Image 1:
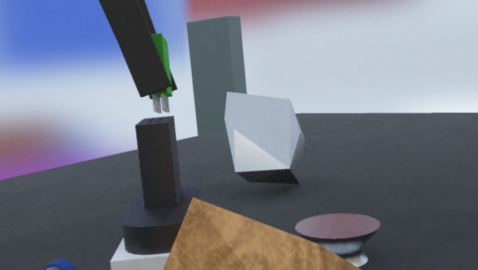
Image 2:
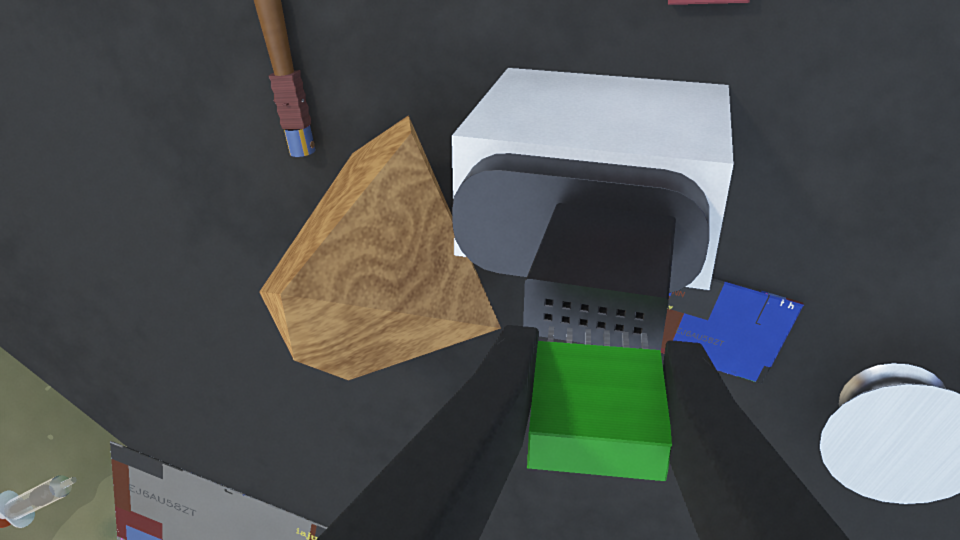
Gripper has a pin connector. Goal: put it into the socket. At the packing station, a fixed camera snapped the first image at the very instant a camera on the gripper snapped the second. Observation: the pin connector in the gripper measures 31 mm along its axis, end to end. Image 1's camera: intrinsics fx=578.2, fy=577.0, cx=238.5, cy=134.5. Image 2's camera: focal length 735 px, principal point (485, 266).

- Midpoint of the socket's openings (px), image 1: (155, 120)
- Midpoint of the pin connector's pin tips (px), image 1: (161, 112)
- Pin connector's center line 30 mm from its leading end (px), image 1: (155, 40)
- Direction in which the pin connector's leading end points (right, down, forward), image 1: [0.09, 1.00, 0.00]
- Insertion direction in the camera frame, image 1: [0.09, 0.99, 0.13]
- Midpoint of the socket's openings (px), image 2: (592, 316)
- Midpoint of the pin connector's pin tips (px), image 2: (596, 339)
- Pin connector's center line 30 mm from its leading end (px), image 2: (597, 453)
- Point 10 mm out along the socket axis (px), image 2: (585, 347)
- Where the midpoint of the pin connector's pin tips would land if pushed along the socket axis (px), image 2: (598, 330)
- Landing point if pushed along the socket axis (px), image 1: (162, 119)
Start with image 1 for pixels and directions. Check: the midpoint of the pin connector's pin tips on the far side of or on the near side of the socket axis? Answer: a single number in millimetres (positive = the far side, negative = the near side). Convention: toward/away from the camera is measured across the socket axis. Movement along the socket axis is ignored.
+1.0
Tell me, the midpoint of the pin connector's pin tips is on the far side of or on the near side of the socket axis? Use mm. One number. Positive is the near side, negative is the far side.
-1.0
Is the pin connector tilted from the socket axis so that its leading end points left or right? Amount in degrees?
Left, 1°
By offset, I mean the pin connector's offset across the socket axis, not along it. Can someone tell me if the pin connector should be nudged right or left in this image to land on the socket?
It should be nudged left.
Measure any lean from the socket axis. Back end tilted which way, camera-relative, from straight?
Away from the camera.
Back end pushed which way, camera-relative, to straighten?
Toward the camera.
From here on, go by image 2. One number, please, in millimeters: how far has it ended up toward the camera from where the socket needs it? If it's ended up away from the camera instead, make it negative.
-2.7 mm
